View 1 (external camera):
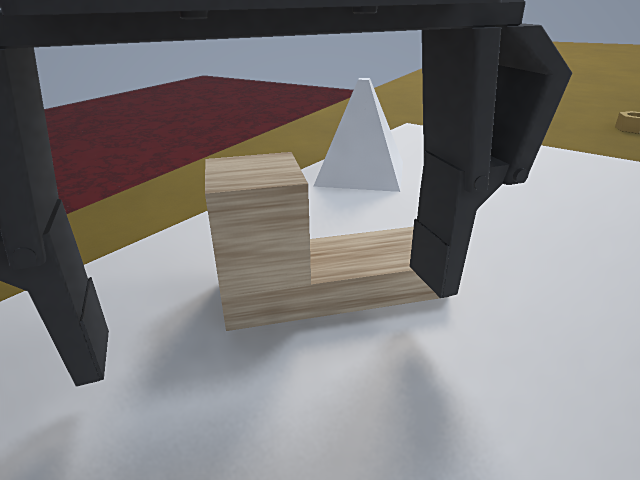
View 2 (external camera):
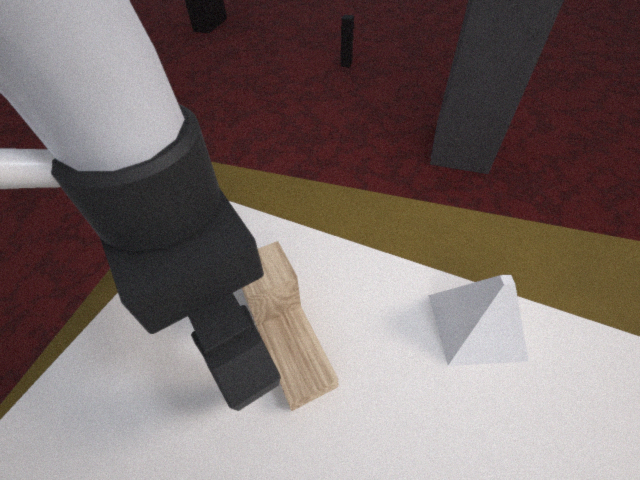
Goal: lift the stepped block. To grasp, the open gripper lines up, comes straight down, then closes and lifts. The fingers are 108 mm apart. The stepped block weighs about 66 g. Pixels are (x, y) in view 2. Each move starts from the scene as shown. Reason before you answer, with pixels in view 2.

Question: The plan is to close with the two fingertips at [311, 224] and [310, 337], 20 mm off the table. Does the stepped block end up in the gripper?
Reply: Way in: clear.
The fingers overlap it by 39 mm from their tips.
They only catch its edge, so the first finger pushes it aside.
Answer: No.

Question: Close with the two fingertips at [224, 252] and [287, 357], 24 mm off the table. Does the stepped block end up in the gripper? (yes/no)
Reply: Way in: clear.
The fingers overlap it by 35 mm from their tips.
Width at the pads: 36 mm
Once gripped, the pads press on it head-on.
Weight: about 66 g
Center of mass: [277, 311], 20 mm horizontally from the middle of where it's gripped
The pads can hold that.
Answer: yes
